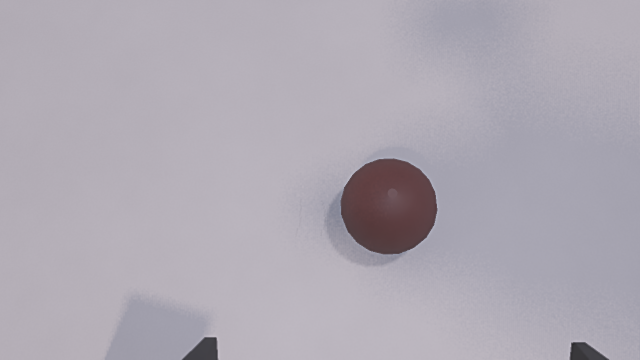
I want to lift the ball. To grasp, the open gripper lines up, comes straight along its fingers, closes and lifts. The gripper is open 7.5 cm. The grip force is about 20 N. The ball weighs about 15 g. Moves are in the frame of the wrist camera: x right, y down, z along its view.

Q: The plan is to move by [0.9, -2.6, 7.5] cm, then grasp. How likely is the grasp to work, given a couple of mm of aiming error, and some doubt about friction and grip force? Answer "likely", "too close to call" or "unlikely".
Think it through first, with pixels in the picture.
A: Open fingertips: [283, 213] and [496, 214]
Their height above the table: 3.0 cm
Way in: clear.
The fingers overlap it by 0.5 cm from their tips.
They meet a corner or a slope.
That's too steep for friction to hold.
Answer: unlikely

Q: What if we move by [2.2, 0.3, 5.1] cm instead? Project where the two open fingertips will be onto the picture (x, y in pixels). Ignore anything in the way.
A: [317, 309] and [562, 312]
